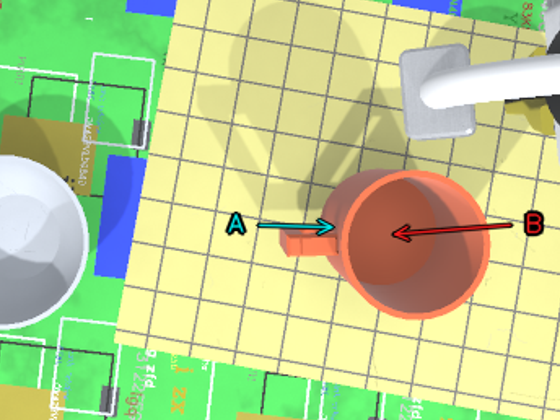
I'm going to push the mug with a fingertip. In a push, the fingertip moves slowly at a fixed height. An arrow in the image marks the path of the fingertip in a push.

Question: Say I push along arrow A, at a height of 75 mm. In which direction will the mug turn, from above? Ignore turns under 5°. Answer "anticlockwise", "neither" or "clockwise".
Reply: neither
